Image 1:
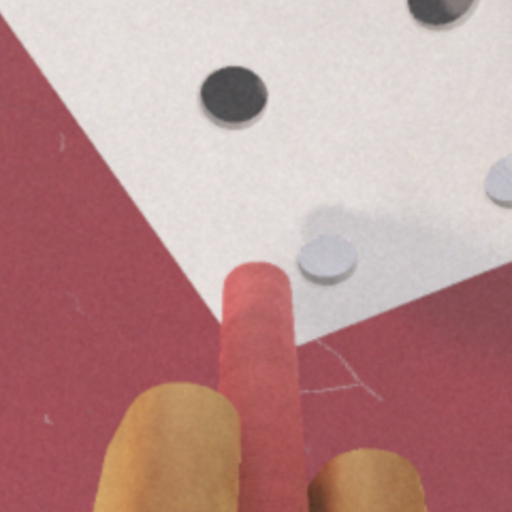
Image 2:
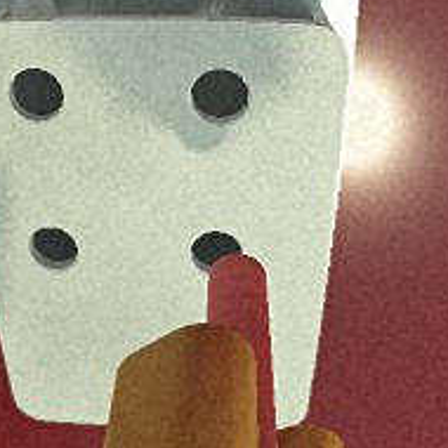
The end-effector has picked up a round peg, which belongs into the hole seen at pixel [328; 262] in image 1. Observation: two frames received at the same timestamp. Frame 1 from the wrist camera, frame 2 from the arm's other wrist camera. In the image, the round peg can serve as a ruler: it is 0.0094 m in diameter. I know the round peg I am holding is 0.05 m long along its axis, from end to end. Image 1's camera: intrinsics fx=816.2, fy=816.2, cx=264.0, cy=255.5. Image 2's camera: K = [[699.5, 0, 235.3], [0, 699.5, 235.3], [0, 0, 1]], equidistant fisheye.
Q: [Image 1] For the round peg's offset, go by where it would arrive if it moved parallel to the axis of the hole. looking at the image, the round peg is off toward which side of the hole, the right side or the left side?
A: the left side
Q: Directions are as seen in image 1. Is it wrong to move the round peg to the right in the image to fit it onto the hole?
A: No
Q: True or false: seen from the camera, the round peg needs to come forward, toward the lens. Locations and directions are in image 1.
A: False
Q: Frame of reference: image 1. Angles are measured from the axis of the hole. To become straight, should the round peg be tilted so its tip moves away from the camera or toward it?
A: It should be tilted so its tip moves away from the camera.
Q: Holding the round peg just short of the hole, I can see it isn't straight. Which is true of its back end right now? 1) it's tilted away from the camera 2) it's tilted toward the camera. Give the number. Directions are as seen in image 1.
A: 1
